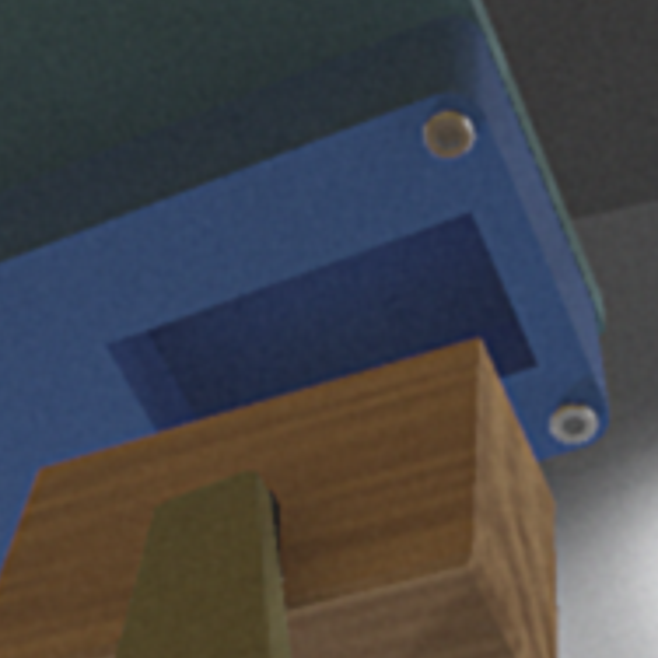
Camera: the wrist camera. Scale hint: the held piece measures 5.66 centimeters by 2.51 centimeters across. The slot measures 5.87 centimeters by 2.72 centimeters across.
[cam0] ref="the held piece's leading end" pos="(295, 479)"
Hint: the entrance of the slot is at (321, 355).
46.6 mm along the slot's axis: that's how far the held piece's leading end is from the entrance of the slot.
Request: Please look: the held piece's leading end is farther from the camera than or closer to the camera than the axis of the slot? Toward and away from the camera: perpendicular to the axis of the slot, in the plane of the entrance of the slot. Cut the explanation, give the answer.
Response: closer
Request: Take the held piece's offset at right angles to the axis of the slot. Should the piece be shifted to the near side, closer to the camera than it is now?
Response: No
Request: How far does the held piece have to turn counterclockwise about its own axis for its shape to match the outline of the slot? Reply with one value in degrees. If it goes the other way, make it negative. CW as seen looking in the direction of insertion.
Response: 1
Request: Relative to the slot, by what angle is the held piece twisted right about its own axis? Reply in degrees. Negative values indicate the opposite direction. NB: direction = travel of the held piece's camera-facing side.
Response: 1
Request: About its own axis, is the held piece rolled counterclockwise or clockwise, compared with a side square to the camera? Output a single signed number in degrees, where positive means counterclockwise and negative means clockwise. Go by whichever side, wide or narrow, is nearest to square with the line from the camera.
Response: 32
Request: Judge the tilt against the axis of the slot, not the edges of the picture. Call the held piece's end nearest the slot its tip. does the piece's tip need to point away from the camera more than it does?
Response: yes
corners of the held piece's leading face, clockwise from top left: (50, 467), (475, 341), (544, 492), (139, 599)
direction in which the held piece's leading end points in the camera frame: [0.07, -0.59, 0.81]
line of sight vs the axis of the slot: 31°
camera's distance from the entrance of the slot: 23.5 cm
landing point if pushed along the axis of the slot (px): (324, 293)
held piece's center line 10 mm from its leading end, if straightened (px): (287, 530)
